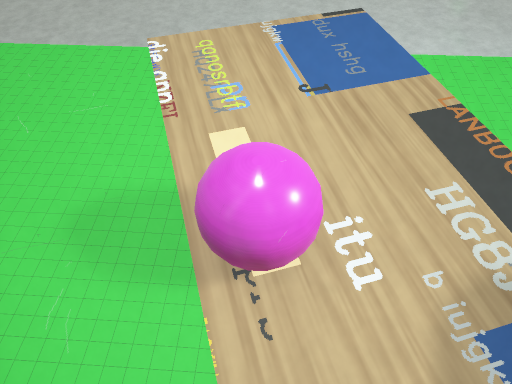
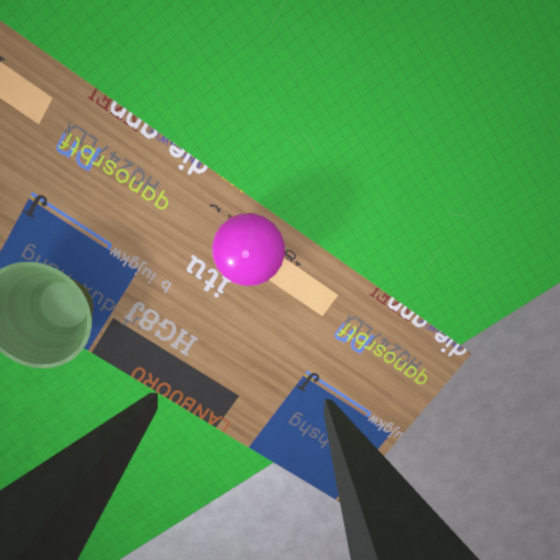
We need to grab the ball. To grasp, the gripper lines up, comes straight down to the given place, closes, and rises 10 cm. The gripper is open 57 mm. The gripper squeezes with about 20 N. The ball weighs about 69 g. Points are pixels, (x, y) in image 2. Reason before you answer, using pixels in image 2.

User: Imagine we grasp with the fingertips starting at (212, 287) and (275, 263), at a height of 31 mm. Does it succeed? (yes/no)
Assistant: Way in: a finger hits the ball at (273, 263).
Answer: no
